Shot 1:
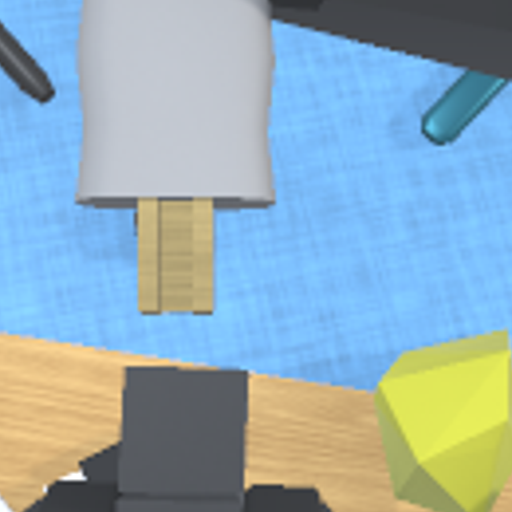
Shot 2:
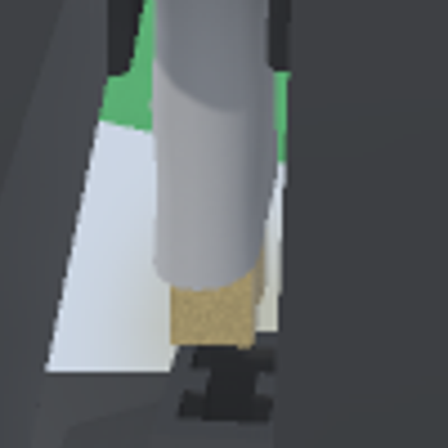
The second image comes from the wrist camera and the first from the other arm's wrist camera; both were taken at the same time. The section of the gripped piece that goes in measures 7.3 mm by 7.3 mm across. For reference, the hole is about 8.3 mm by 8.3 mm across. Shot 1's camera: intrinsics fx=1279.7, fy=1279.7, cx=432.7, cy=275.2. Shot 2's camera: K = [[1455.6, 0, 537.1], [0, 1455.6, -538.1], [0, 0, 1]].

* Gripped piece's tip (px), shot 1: (176, 312)
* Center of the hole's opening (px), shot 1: (189, 370)
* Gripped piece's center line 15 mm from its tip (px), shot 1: (176, 165)
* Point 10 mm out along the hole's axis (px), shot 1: (194, 272)
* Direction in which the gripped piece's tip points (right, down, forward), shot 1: [0.02, 1.00, -0.08]
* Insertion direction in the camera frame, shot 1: [-0.03, 0.99, -0.12]
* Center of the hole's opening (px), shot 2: (232, 382)
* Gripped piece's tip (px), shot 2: (219, 316)
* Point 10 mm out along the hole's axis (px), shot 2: (234, 290)
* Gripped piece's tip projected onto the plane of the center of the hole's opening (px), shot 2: (218, 367)
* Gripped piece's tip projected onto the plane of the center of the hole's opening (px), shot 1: (174, 368)
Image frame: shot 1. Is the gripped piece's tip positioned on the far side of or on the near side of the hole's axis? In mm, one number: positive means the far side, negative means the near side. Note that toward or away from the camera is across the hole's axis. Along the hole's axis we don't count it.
-1.5
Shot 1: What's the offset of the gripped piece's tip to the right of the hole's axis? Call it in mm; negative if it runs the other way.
-1.6
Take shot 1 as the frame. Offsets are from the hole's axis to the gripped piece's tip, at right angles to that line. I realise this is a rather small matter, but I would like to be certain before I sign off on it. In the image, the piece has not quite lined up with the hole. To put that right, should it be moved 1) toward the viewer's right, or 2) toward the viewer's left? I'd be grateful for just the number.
1
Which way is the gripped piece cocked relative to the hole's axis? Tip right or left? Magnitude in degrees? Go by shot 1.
2.8° right
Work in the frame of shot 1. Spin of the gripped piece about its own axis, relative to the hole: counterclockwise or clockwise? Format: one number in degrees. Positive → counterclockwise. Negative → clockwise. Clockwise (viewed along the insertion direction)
1.7
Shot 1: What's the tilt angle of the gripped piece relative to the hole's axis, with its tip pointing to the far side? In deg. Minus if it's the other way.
1.8
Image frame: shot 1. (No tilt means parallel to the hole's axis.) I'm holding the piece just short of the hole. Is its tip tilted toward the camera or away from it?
Away from the camera.
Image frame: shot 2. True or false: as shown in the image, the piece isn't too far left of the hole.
False
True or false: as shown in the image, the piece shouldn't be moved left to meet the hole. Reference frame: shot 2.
True
